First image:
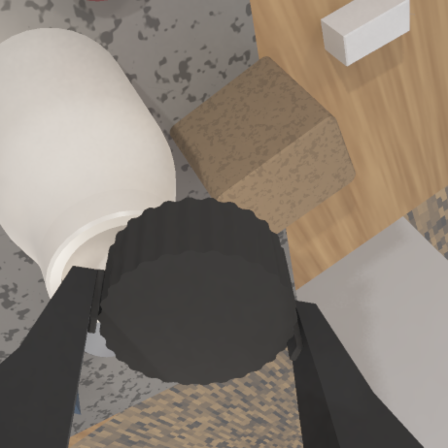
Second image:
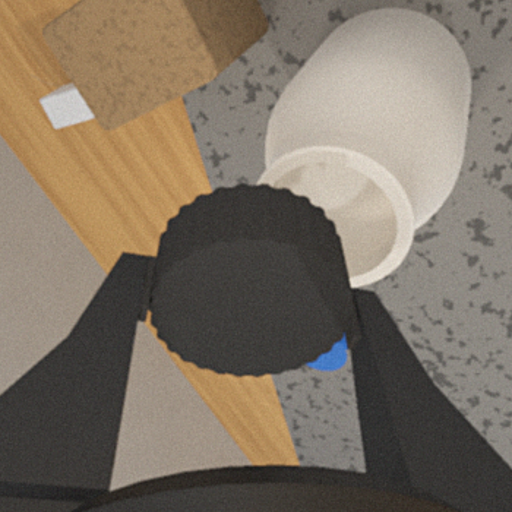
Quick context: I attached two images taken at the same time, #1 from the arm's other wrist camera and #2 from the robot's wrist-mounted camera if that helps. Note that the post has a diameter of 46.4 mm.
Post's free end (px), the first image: x=123, y=273
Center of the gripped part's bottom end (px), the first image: x=196, y=271
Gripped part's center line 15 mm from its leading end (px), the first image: x=197, y=309
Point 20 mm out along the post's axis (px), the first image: x=143, y=320
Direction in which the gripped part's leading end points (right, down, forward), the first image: [-0.02, -0.69, 0.72]
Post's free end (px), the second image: x=328, y=224
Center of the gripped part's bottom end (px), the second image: x=250, y=260
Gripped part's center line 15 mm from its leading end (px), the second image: x=251, y=298
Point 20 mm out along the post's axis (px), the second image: x=310, y=266
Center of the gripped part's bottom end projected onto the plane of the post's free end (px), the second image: x=265, y=233
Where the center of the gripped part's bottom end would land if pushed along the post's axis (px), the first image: x=179, y=241
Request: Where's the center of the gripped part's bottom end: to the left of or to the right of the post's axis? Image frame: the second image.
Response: Left
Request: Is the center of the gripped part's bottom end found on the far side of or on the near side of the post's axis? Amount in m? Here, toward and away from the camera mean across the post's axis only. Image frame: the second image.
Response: 0.013 m to the far side
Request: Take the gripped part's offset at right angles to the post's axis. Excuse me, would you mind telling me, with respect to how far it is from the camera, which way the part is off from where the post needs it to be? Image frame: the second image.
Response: Too far from the camera
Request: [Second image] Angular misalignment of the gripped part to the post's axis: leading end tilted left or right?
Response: Left
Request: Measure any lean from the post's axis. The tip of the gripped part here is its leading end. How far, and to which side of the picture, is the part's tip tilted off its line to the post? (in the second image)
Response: 21° to the left
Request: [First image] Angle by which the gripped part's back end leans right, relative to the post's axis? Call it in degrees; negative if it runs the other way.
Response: -19
